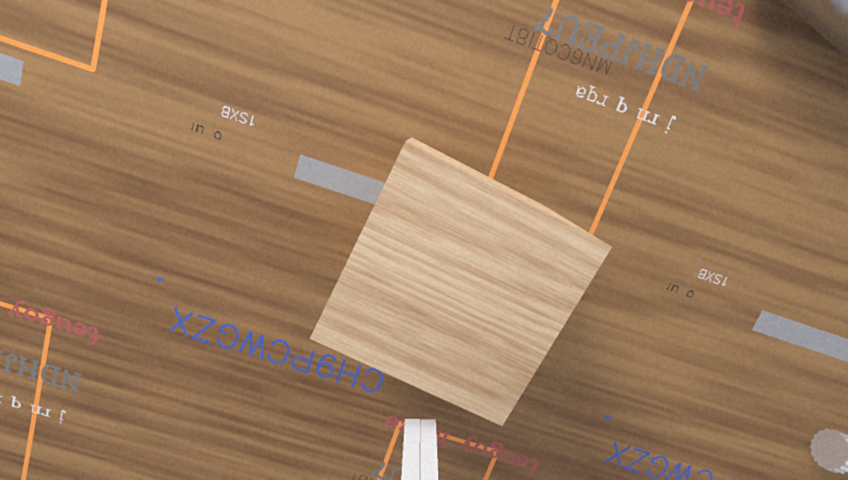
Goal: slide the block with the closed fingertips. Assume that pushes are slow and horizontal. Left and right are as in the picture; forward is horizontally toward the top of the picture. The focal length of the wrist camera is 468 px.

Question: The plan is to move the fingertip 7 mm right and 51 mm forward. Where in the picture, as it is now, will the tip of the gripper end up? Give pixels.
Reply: [448, 267]

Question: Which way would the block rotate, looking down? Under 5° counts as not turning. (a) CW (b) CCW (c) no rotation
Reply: c

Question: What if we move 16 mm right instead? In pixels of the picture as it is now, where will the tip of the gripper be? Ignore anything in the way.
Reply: [481, 451]

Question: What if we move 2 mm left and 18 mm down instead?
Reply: [412, 410]
